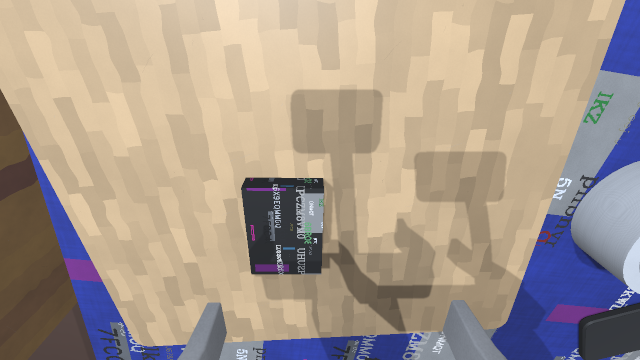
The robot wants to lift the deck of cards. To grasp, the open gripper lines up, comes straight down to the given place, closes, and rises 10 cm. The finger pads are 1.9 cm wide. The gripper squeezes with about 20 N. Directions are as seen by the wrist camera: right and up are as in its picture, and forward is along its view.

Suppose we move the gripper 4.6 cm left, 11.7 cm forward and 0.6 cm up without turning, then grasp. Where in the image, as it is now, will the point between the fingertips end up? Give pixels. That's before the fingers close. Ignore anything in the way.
(272, 242)

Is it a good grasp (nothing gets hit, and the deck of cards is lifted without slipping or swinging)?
Yes

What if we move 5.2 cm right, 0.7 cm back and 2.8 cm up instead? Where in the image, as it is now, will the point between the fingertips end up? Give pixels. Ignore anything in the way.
(468, 255)

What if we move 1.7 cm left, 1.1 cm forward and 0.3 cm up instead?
(298, 300)

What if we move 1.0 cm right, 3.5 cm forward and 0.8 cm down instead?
(351, 302)

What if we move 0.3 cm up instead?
(336, 310)
